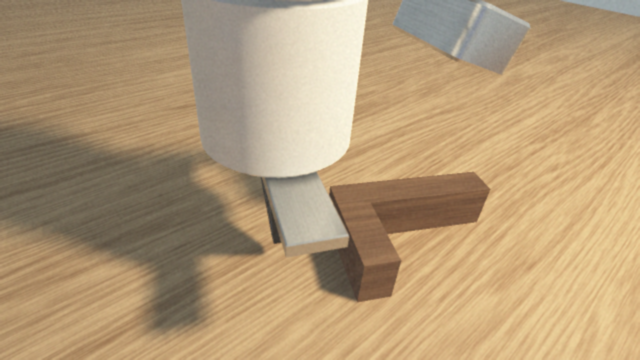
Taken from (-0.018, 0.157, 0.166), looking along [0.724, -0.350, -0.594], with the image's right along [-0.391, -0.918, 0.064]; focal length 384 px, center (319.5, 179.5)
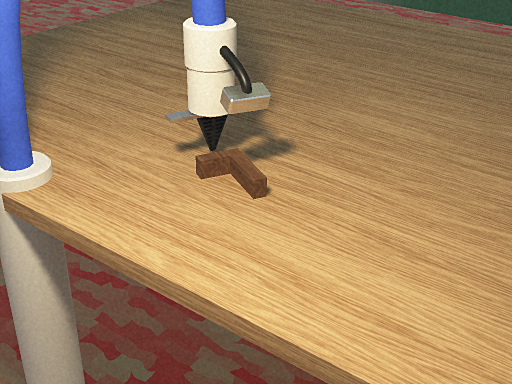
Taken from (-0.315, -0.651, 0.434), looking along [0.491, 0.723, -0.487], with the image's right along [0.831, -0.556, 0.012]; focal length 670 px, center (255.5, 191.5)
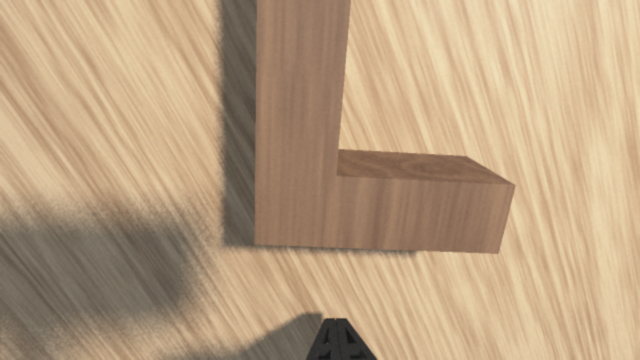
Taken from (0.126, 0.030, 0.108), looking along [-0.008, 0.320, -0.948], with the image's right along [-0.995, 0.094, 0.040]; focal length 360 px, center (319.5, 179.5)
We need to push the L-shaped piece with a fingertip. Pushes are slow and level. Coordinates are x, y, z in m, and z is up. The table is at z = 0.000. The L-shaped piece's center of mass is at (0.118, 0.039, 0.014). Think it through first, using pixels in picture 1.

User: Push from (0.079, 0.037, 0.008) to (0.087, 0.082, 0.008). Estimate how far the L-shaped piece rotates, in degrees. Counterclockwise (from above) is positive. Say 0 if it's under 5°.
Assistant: Center of mass: (395, 217)
Path: (435, 270) to (354, 284)
Looking along the push, its line passes 0.038 m left of the center of mass.
Pushing on the left turns it clockwise.
Answer: -19
